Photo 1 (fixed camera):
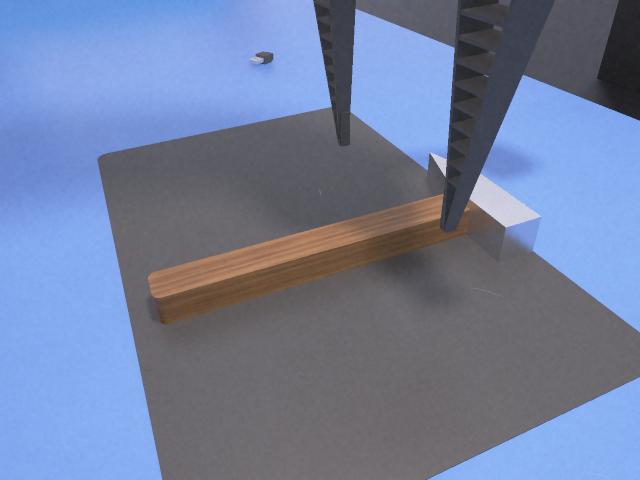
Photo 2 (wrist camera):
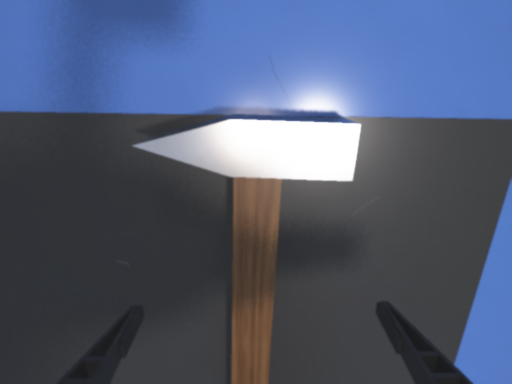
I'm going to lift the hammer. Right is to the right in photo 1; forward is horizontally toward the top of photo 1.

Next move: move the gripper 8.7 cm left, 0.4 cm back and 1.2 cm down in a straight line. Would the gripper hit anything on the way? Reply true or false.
false
